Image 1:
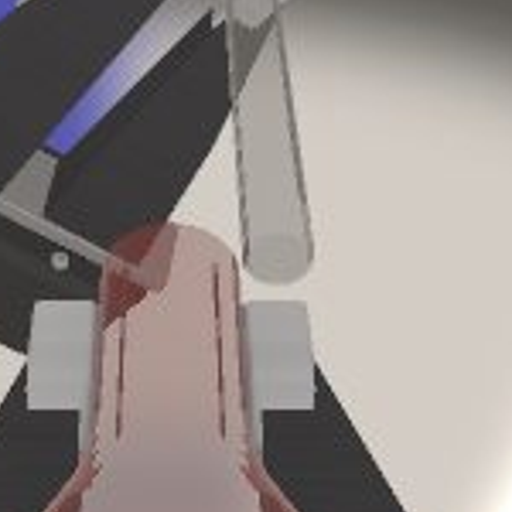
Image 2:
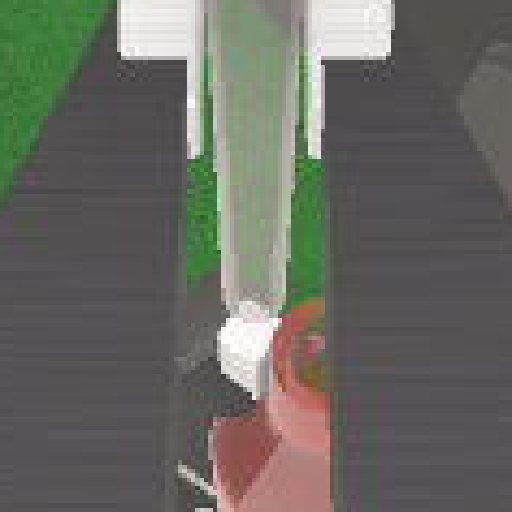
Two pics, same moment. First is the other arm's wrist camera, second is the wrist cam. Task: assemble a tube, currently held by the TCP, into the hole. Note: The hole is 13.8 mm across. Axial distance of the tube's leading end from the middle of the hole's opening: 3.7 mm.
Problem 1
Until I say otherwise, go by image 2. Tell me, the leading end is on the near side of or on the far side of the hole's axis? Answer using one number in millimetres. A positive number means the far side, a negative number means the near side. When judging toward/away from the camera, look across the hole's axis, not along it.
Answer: 8.4
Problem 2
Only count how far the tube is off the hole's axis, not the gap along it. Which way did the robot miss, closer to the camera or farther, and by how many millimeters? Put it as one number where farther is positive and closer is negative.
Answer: +8.4 mm
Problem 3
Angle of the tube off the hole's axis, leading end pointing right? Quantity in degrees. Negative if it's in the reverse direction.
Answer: 0
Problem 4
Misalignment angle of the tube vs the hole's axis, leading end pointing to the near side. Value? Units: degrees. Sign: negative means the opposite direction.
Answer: 0
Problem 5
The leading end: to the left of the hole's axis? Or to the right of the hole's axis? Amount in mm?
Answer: Left, 13.5 mm
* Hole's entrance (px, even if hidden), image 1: [170, 277]
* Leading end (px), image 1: [278, 258]
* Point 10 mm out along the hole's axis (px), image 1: [170, 234]
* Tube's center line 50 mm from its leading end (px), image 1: [259, 79]
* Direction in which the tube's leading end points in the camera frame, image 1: [0.00, 0.69, -0.72]
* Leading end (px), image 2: [253, 293]
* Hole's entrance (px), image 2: [329, 354]
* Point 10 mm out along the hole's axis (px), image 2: [332, 337]
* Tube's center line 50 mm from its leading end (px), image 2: [254, 182]
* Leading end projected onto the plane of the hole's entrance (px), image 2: [253, 300]
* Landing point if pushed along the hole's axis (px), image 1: [280, 274]
